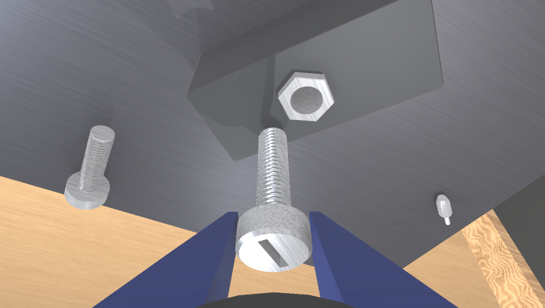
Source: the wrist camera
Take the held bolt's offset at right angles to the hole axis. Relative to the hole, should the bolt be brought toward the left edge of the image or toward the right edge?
It should be brought toward the right edge.

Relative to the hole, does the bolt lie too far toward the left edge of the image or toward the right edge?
It lies too far toward the left edge.

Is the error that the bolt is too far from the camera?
Yes

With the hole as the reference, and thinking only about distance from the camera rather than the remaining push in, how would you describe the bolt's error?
Further from the camera than the target

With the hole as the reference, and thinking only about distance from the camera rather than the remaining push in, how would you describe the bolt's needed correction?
Closer to the camera
